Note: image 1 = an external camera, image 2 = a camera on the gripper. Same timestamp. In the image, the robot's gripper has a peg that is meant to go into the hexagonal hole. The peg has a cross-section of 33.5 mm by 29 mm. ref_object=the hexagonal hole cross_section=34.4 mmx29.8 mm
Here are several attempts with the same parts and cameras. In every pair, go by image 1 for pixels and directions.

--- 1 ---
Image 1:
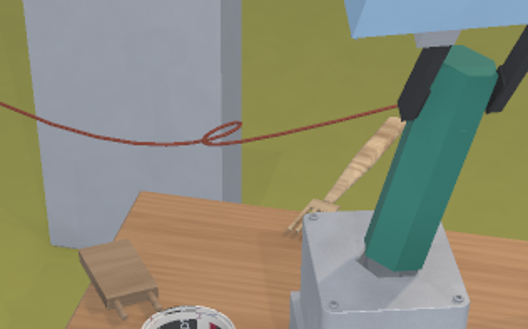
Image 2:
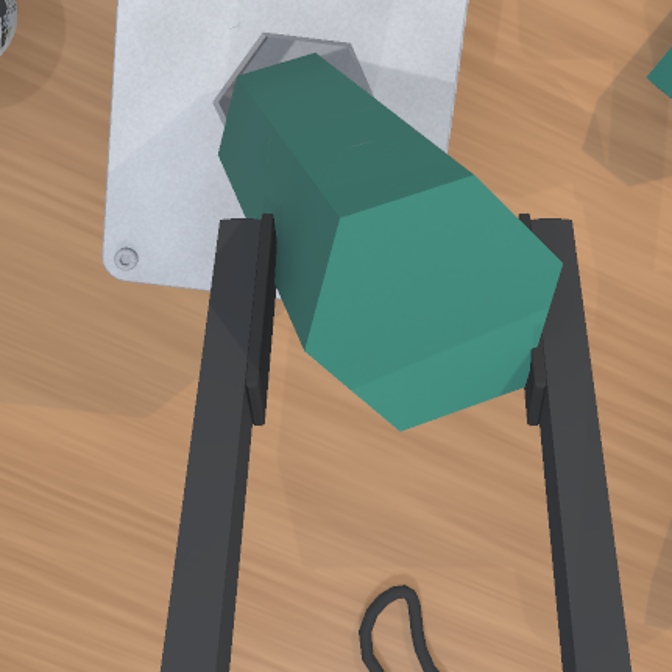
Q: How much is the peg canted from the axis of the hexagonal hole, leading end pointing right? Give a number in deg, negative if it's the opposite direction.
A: -14
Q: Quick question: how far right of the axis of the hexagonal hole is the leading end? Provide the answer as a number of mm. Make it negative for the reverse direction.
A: +0.6
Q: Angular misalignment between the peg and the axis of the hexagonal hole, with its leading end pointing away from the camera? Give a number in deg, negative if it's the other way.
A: -4
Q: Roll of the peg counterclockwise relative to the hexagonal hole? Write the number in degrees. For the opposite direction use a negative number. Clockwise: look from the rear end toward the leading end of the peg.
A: +22
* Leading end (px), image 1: (392, 253)
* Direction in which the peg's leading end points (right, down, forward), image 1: [-0.27, 0.76, 0.59]

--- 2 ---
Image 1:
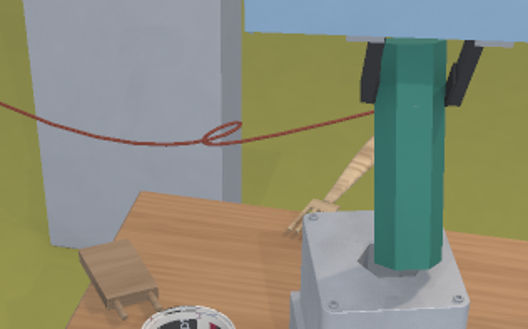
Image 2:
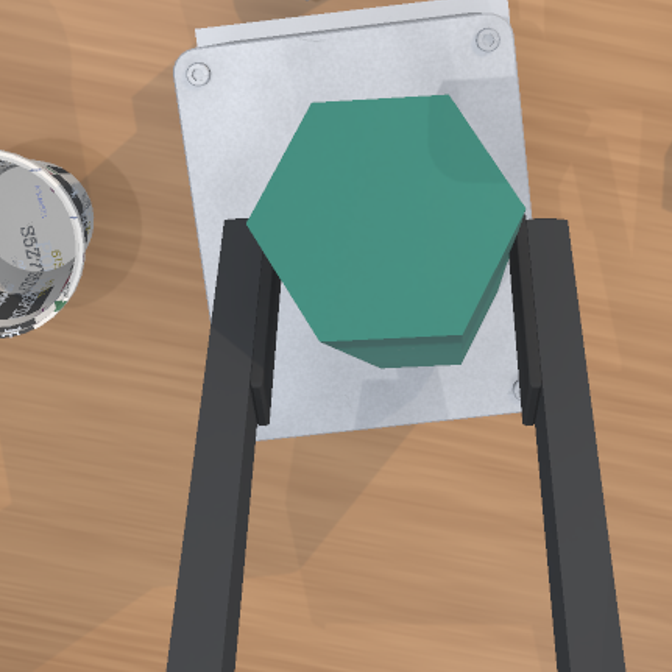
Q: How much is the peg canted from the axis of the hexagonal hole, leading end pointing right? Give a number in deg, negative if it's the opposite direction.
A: +5
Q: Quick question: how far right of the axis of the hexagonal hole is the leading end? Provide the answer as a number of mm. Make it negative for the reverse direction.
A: +8.5
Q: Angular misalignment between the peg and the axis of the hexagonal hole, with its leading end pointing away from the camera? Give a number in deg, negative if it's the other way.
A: -19
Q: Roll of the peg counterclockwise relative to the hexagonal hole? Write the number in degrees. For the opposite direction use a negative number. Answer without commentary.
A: -3
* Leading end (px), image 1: (408, 261)
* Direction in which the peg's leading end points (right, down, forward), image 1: [0.02, 0.93, 0.36]

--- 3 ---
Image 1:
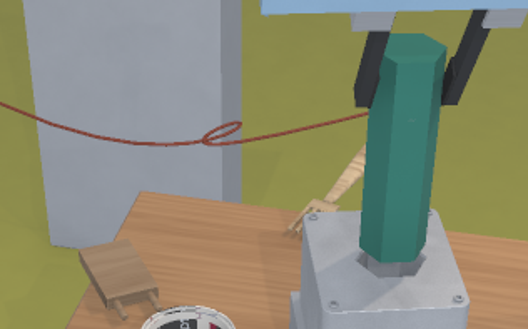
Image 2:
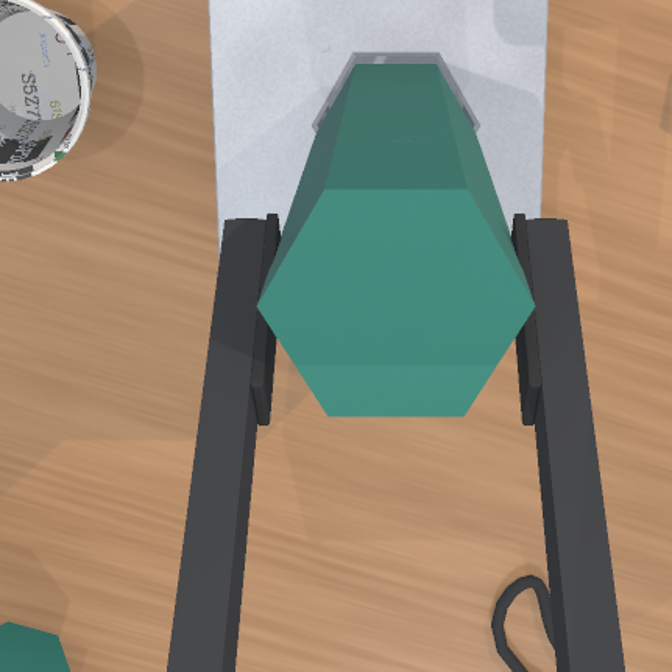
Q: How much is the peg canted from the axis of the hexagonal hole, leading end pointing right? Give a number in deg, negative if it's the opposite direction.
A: 0
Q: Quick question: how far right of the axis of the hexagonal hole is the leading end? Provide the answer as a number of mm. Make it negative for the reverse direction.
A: 0.0
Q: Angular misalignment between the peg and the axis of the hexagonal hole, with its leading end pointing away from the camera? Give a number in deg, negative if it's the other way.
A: 0
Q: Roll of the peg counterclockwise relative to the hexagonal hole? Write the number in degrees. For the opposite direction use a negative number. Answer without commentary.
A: 0
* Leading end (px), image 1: (392, 245)
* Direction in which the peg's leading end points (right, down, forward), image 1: [-0.03, 0.76, 0.65]

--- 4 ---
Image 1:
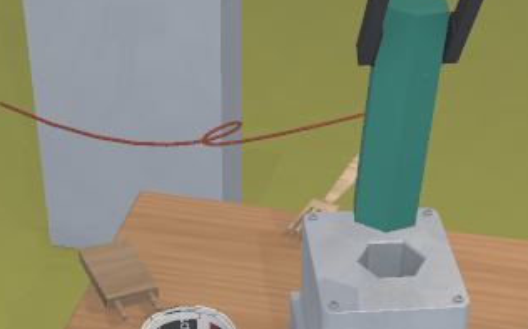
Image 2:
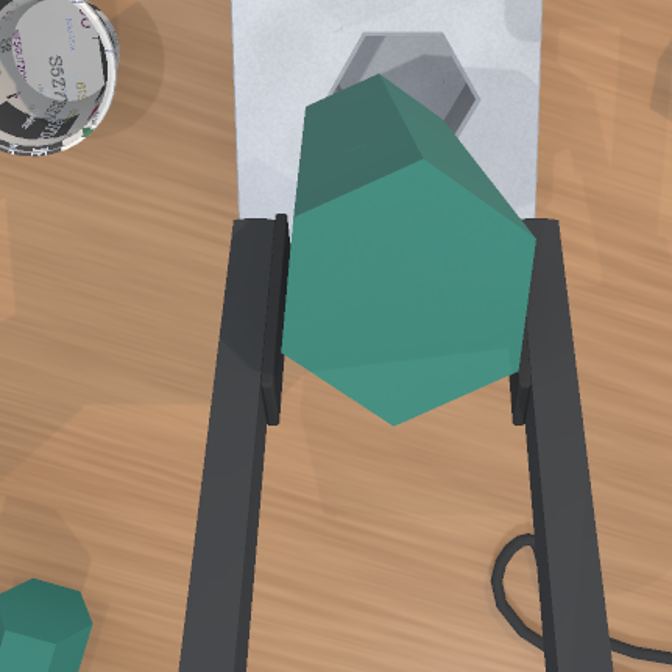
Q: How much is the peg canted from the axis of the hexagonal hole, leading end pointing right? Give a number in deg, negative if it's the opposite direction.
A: -3
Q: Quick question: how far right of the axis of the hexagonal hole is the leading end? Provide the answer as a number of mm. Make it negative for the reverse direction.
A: -5.4
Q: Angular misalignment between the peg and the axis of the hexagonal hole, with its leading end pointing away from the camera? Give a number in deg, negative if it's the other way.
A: -4
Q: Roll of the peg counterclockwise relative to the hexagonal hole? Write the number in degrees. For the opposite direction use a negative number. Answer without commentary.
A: +24
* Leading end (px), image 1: (383, 215)
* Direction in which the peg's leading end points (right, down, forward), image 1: [-0.09, 0.80, 0.60]

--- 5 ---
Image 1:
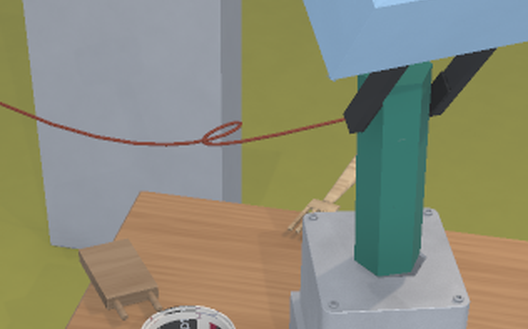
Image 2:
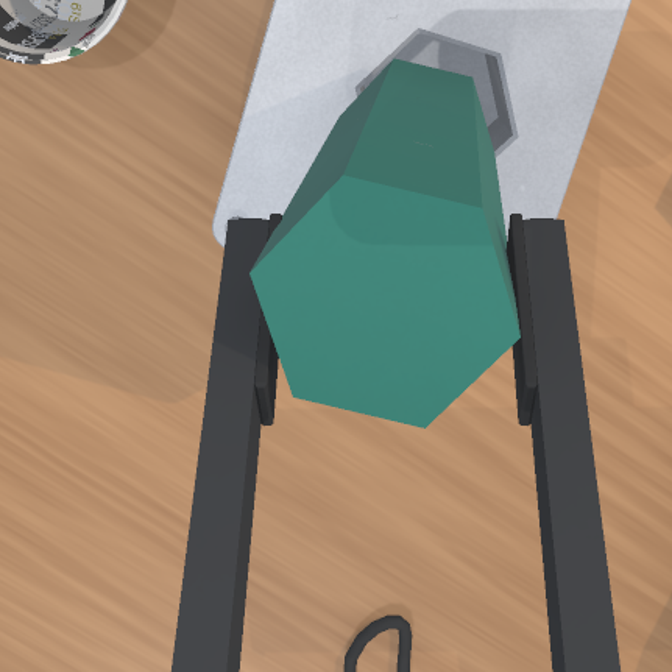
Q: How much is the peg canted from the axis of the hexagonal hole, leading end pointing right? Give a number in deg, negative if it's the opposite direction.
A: +2
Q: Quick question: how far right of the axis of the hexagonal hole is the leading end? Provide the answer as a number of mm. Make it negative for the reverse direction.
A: -1.9
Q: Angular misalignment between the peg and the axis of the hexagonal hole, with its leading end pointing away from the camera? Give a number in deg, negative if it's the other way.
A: +5
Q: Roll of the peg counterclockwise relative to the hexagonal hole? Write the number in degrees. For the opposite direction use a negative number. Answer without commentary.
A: +4
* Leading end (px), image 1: (387, 255)
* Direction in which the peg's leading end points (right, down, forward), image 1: [0.02, 0.71, 0.71]
